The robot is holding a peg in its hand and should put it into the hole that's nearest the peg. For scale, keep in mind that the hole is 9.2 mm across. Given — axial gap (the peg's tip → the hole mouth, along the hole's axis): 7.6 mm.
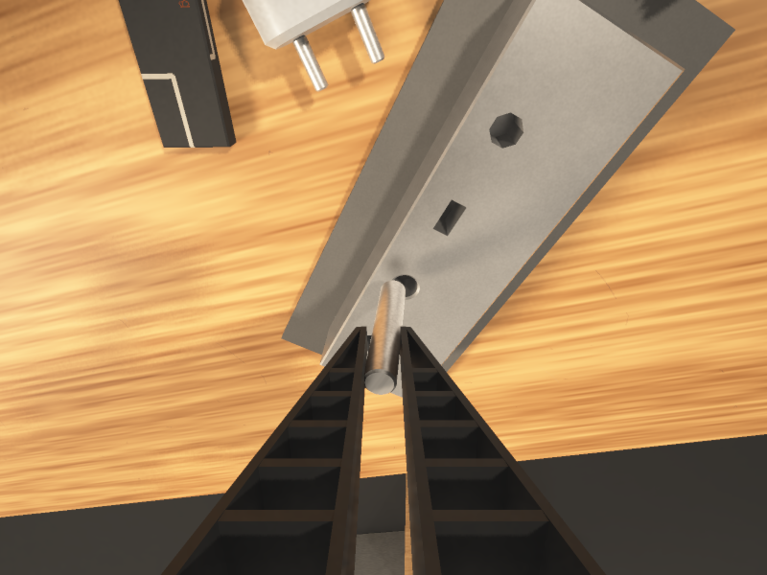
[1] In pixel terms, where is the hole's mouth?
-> (404, 287)

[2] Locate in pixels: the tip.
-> (393, 290)

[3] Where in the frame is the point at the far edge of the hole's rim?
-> (403, 298)

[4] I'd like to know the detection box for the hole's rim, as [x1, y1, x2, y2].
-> [391, 276, 417, 298]

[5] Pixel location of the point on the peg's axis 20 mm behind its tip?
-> (388, 325)

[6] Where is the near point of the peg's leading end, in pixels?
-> (393, 281)

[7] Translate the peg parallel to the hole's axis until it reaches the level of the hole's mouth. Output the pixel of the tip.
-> (394, 278)

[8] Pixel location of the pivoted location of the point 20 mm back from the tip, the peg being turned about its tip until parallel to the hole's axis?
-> (390, 328)

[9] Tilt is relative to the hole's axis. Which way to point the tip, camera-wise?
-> Toward the camera.

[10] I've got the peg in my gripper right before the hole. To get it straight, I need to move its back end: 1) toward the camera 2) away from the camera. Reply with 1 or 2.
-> 2

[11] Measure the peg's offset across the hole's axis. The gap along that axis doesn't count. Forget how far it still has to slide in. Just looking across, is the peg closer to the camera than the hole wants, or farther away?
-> closer

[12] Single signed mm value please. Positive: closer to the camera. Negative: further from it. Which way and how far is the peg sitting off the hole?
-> 4

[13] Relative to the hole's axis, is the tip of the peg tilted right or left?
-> right
